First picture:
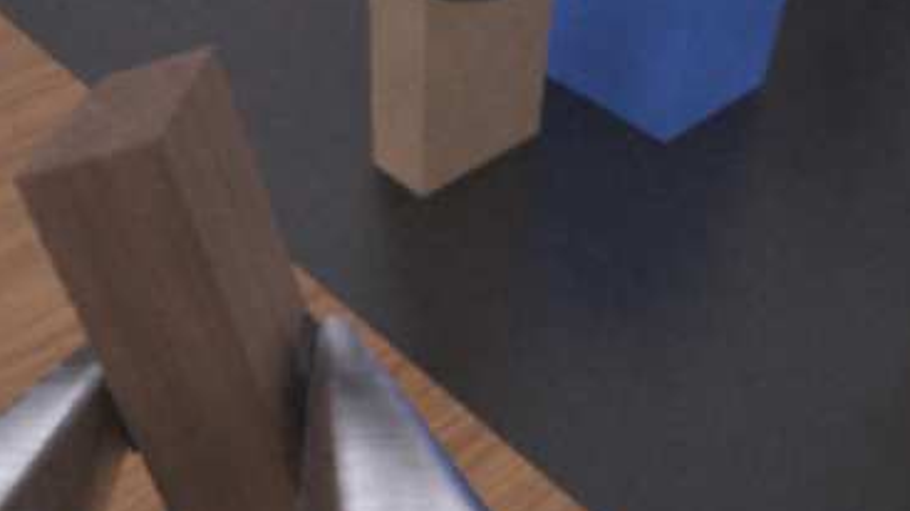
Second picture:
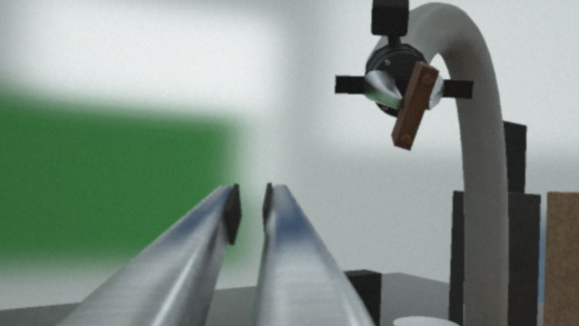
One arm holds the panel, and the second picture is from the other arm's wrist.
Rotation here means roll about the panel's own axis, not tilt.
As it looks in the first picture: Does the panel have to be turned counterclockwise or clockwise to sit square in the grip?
clockwise
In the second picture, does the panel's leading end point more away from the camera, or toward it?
toward
